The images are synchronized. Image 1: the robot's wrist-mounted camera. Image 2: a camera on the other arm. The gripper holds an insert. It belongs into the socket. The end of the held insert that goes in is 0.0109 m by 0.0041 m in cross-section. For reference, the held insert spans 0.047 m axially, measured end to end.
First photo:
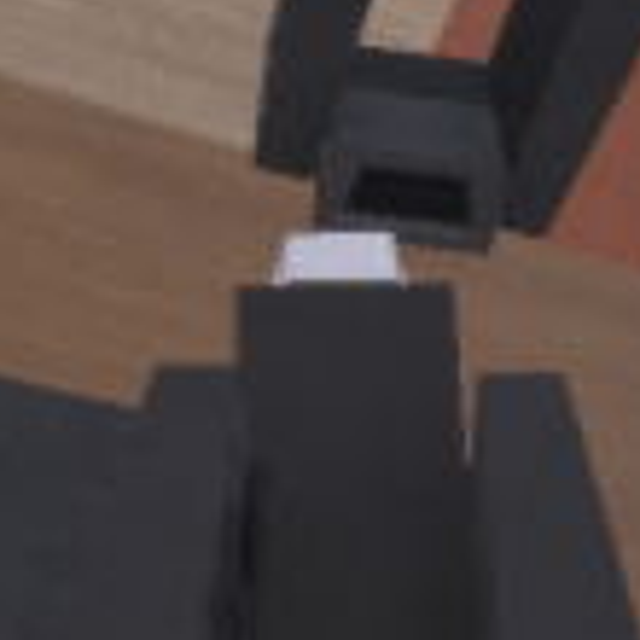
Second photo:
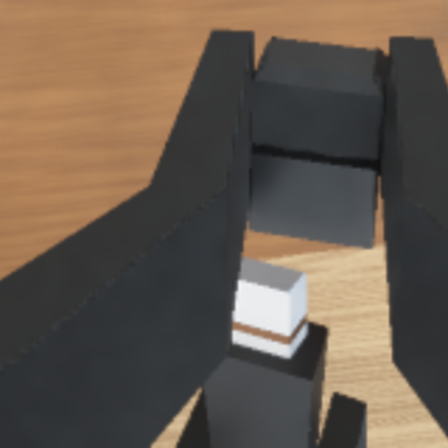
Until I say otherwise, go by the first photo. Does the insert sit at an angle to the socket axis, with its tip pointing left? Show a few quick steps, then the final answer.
Tip at [339, 254]
30 mm back along its center line: [354, 505]
If it were straight, that would be at [339, 504]
The difference has a component of 15.5 px right
At about 15.26 px/mm, that's 15.5 / 15.26 = 1.0 mm
Its back end leans asin(1.0 / 30) = 2° that way, so its tip points left
Final answer: Yes
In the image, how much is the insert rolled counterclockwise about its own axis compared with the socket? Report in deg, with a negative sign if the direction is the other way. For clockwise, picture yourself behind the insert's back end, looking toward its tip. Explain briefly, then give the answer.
Across its tip, its midline runs from [278, 254] to [399, 253]
Matched to the socket, that would run from [279, 247] to [399, 260]
So it's rolled about 8° counterclockwise
Final answer: 8
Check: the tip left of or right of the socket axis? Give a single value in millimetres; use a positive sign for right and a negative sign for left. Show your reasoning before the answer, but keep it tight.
Tip at [339, 254], socket at [410, 200]
Gap along the axis ≈ 11.0 mm
Pushed straight in, it lands at [339, 188]
Its miss has a component of 70.0 px left
Scale that way ≈ 10.96 px/mm
Offset = 70.0 / 10.96 = 6.4 mm
Final answer: -6.4
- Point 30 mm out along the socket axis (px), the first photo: [427, 411]
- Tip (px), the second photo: [265, 274]
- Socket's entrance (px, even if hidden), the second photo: [314, 213]
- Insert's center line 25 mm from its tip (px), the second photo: [265, 416]
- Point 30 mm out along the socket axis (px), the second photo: [305, 389]
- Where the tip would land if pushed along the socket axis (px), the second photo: [267, 207]
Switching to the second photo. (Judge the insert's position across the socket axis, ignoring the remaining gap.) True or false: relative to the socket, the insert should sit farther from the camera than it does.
False
